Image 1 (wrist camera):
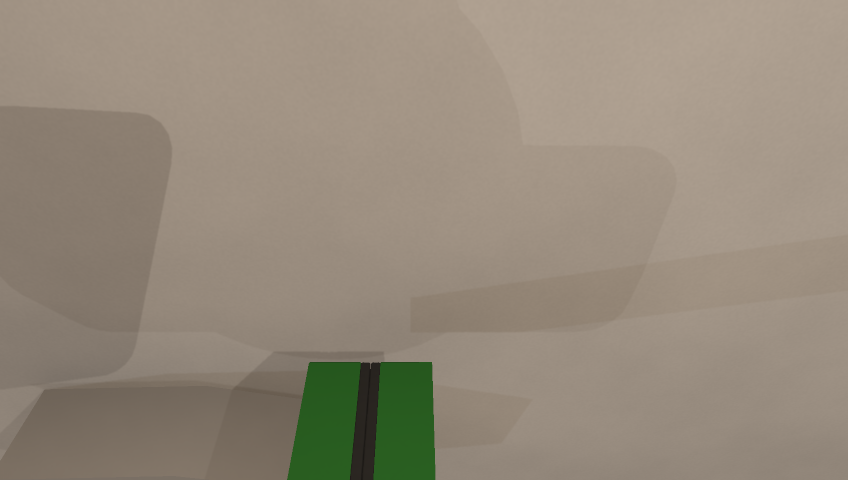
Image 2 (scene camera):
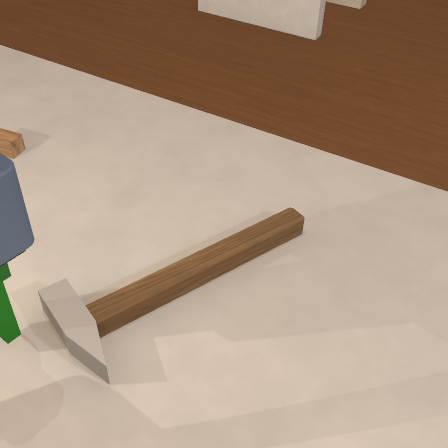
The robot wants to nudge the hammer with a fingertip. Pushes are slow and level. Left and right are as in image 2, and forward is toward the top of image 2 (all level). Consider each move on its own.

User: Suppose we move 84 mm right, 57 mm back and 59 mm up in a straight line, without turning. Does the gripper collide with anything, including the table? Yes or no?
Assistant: No

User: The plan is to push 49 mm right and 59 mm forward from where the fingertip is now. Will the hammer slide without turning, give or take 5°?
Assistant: No.

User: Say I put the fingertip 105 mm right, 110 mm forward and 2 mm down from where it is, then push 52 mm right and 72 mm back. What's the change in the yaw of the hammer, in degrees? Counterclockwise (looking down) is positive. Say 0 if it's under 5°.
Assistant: -32

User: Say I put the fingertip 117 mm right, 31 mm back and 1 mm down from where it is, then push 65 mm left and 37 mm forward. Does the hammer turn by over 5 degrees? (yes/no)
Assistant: yes
